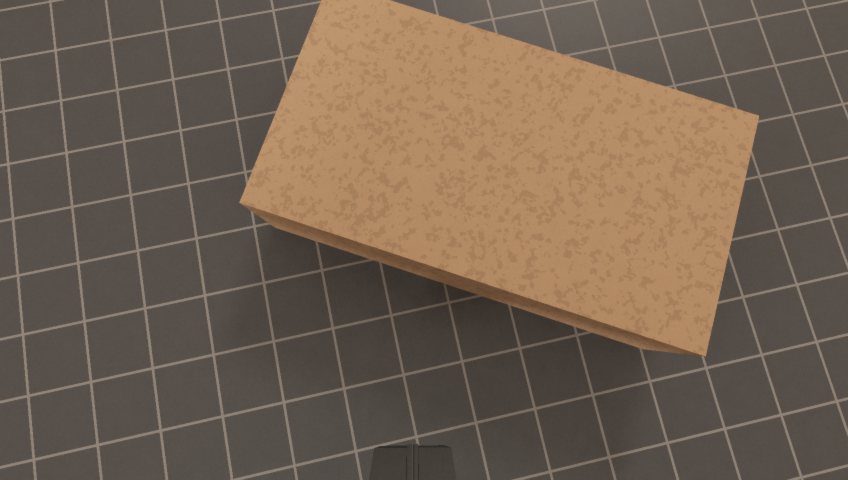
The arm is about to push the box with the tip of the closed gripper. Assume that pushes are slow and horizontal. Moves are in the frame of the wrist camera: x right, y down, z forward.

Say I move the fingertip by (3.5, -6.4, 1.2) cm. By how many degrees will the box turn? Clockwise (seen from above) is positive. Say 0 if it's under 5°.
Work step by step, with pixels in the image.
The push goes from (412, 454) to (560, 164).
In the image, it goes mostly up.
The center of mass is at (495, 176). Projected to the push's height, it's at (501, 167).
The push's line passes right of the center of mass.
Pushing up, right of the center of mass, turns it counterclockwise.
Answer: -29
